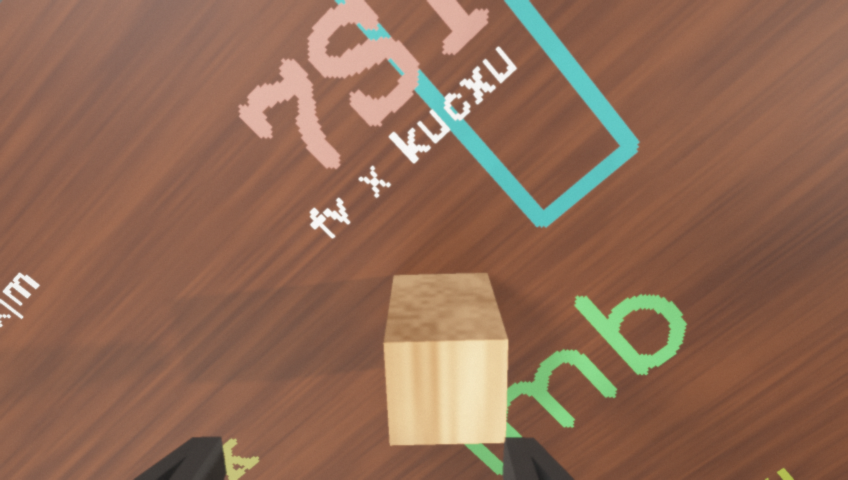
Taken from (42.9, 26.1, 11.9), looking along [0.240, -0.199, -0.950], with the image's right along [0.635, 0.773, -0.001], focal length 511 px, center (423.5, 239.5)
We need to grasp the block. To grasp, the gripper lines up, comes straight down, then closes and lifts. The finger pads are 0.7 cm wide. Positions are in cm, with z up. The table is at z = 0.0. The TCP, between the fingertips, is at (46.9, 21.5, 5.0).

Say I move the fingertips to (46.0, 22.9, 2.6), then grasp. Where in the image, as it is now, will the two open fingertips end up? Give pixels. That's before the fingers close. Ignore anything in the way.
(283, 307) and (514, 307)

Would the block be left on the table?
Yes
